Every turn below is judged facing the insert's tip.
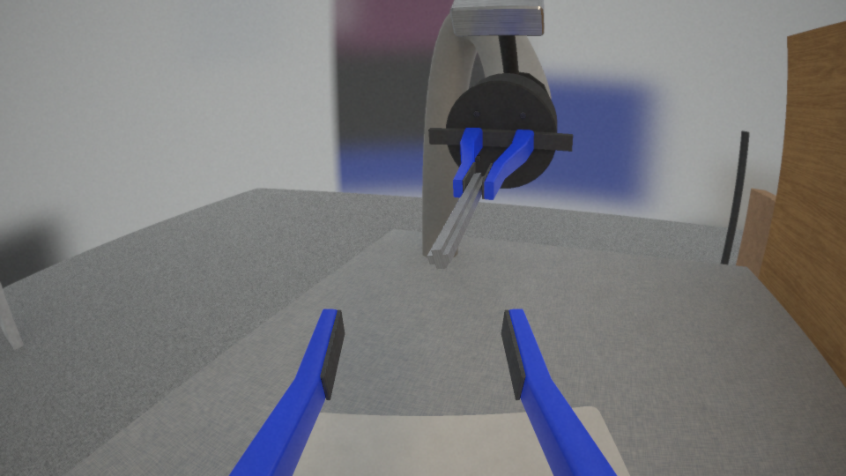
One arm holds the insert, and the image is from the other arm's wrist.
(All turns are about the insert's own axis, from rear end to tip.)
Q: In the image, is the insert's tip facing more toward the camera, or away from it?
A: toward

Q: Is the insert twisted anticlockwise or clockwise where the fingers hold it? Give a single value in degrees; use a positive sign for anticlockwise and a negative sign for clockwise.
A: 12
